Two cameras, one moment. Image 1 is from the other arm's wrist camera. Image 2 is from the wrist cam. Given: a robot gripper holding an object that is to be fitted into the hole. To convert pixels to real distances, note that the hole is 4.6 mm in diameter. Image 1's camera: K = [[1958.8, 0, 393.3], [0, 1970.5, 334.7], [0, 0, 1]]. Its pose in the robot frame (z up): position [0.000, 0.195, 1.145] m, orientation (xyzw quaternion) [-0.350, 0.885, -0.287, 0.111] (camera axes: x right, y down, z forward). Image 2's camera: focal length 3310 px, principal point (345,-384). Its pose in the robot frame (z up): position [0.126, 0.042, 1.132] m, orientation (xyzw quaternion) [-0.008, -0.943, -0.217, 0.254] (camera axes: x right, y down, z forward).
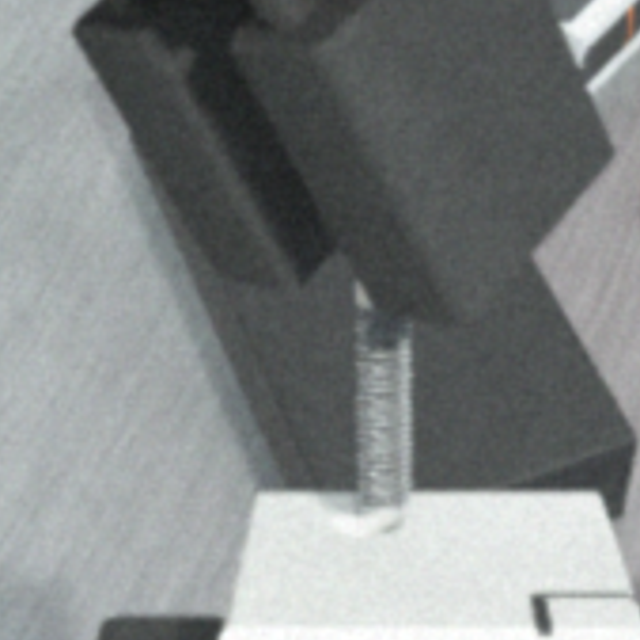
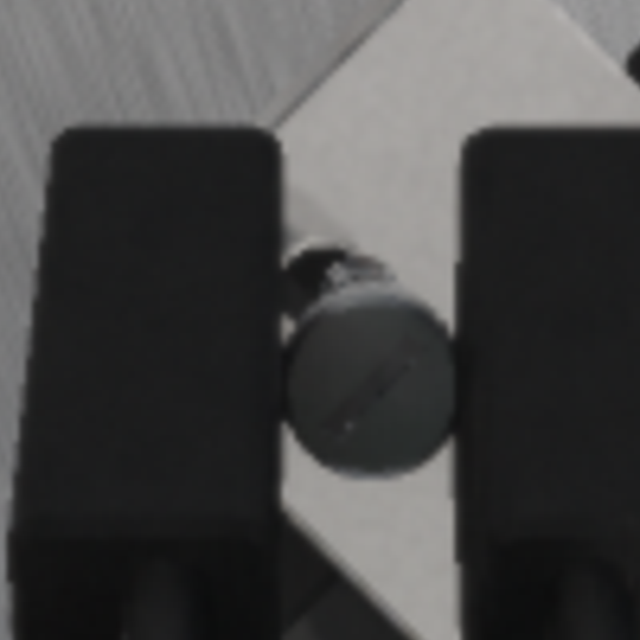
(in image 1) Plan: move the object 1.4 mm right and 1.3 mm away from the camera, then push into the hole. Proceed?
No. That move goes the wrong way. Move the object 1.4 mm left and 1.3 mm away from the camera. Then slide it straight in.

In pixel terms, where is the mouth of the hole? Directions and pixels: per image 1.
(366,522)

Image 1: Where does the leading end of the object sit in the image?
(385,506)

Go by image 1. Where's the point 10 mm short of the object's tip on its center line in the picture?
(384,375)

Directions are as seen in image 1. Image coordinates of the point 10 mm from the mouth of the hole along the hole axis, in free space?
(366,393)

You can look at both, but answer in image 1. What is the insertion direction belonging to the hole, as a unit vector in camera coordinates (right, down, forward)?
[0.00, 0.98, 0.22]

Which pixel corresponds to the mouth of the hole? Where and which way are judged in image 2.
(323,292)

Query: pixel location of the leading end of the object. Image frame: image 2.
(361,294)

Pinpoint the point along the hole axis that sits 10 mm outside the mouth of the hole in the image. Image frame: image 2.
(324,319)

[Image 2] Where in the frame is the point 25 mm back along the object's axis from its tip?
(370,371)

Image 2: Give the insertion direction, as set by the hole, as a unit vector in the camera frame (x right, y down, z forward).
[-0.01, 0.08, 1.00]

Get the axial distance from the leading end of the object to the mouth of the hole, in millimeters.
1.7 mm

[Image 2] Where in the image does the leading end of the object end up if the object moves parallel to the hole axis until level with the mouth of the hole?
(360,290)

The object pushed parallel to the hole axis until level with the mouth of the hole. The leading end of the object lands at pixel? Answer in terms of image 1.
(385,528)
